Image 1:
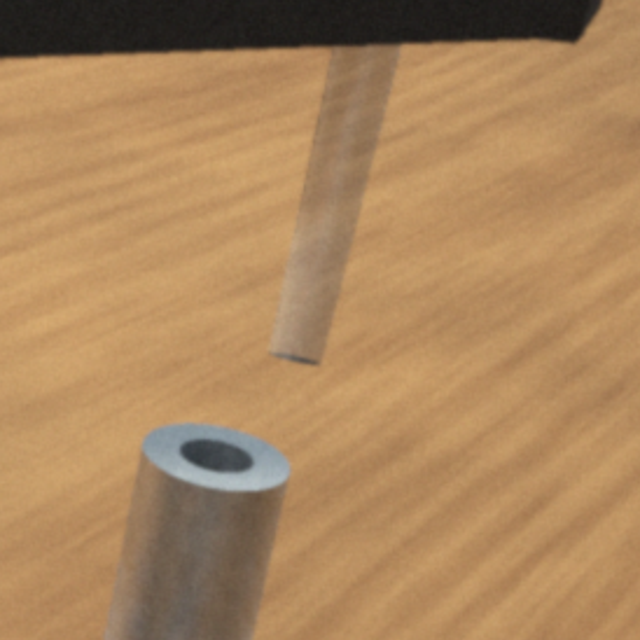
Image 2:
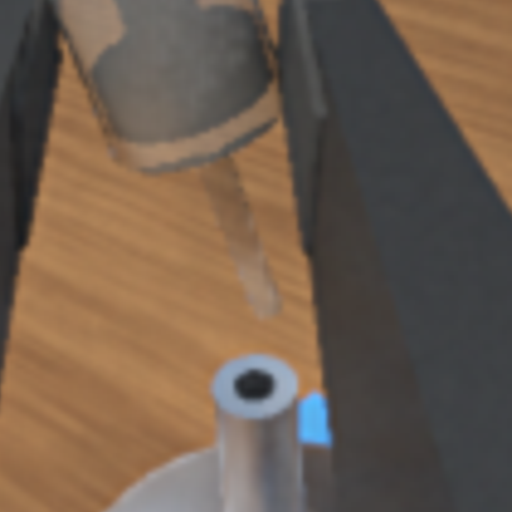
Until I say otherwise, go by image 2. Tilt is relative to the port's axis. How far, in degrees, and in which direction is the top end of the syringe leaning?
14° to the left
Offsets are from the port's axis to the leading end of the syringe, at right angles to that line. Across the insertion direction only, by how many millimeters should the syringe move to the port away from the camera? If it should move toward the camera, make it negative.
-3.0 mm
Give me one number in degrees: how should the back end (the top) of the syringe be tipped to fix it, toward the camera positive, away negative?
+5°
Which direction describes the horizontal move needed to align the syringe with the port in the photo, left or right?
Left
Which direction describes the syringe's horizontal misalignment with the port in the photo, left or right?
Right
